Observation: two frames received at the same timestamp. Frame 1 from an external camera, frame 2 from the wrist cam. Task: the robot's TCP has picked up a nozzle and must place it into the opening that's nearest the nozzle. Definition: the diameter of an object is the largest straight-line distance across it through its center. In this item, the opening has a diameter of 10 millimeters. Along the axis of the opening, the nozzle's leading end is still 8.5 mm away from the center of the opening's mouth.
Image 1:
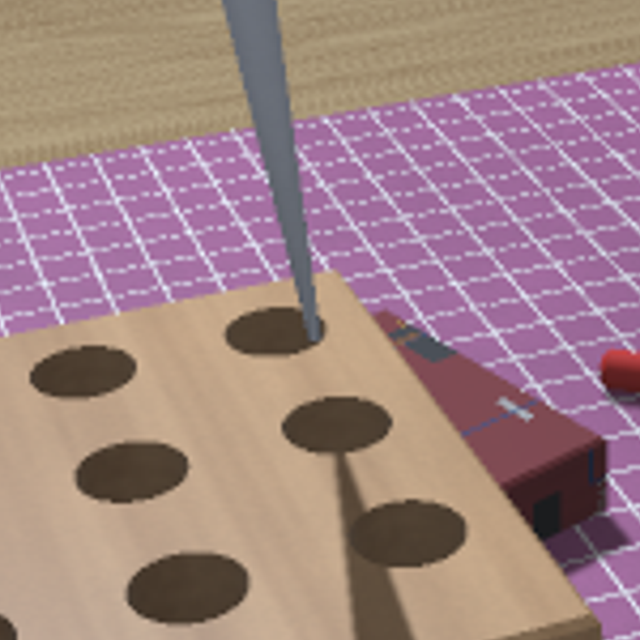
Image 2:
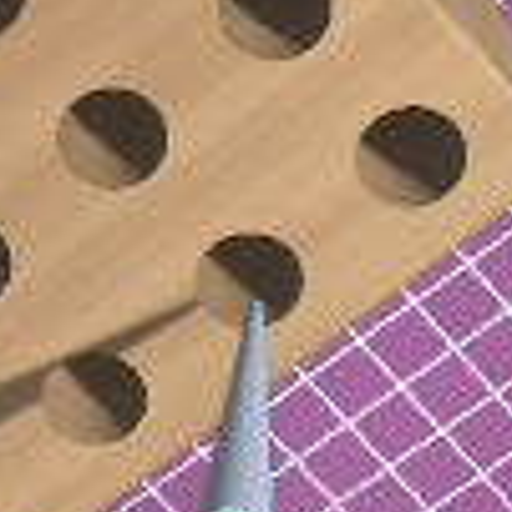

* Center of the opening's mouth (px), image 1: (336, 424)
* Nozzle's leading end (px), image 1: (315, 338)
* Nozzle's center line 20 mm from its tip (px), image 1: (277, 142)
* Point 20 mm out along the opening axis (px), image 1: (328, 226)
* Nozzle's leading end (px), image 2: (255, 305)
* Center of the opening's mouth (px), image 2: (248, 281)
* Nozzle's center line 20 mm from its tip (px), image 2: (246, 397)
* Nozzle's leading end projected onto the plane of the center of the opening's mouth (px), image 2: (250, 263)
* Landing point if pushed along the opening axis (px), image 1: (319, 421)
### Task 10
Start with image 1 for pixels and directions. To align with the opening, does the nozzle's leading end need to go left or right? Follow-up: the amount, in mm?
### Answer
1.6 mm right
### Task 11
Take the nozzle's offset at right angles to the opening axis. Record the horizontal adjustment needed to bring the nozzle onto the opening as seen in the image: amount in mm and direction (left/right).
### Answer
1.6 mm right
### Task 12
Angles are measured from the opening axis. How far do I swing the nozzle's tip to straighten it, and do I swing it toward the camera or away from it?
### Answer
2°, toward the camera
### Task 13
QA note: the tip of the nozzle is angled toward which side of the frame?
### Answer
Right
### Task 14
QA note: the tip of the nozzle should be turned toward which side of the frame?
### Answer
Left
